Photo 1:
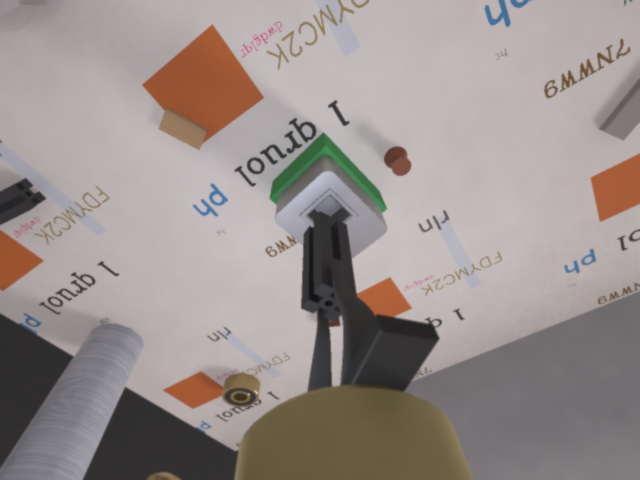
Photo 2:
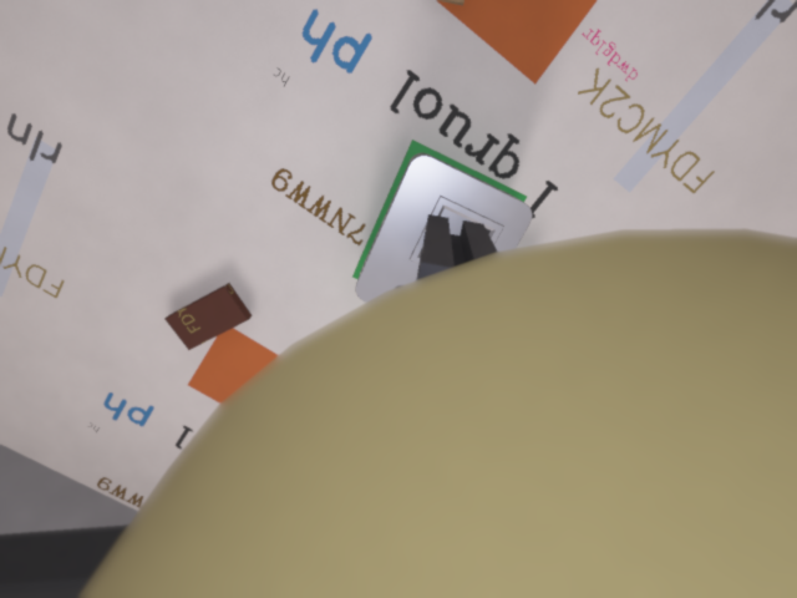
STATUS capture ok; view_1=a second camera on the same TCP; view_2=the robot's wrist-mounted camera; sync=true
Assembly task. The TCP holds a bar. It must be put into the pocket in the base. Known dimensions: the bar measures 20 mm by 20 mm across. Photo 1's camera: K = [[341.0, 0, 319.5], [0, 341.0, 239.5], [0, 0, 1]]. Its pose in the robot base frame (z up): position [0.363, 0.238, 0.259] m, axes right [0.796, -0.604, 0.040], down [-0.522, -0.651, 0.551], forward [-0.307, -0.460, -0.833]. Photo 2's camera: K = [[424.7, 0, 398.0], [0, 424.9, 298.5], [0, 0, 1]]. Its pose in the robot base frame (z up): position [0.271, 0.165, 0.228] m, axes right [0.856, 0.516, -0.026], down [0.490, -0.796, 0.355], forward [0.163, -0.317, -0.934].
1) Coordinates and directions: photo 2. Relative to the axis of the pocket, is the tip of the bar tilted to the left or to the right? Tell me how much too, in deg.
4 degrees right
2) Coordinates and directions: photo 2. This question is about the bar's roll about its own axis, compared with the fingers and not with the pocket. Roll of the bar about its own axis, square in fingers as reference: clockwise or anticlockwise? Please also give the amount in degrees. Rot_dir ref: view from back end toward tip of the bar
15 degrees clockwise
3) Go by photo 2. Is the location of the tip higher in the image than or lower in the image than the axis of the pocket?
Higher
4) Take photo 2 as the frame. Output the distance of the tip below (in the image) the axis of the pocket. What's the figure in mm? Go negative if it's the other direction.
-2.1
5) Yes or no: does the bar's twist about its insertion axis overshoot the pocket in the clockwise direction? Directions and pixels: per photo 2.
No
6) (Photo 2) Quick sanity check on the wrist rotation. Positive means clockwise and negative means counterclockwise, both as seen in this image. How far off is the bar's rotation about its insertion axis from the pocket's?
-16°
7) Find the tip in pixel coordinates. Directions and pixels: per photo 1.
[325, 229]
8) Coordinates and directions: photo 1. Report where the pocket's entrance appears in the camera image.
[329, 216]
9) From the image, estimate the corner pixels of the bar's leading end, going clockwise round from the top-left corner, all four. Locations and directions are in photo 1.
[319, 210], [346, 224], [330, 246], [303, 233]
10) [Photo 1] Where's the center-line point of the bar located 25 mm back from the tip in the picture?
[326, 254]
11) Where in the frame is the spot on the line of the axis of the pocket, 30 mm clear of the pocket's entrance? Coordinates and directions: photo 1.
[332, 241]
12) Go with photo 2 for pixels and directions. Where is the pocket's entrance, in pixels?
[456, 243]
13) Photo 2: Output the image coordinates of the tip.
[450, 245]
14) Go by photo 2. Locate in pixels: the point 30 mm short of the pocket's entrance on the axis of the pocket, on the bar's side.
[465, 264]
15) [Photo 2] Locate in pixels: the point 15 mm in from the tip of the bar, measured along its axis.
[451, 256]
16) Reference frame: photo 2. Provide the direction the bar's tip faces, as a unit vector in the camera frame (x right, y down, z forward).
[0.09, -0.35, 0.93]
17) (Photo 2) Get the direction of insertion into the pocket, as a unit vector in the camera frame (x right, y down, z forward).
[0.03, -0.36, 0.93]
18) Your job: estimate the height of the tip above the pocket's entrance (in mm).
12.4
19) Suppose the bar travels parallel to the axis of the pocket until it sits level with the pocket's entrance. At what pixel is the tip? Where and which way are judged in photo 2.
[447, 238]
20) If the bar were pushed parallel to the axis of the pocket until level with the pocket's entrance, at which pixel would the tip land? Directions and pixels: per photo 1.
[324, 219]
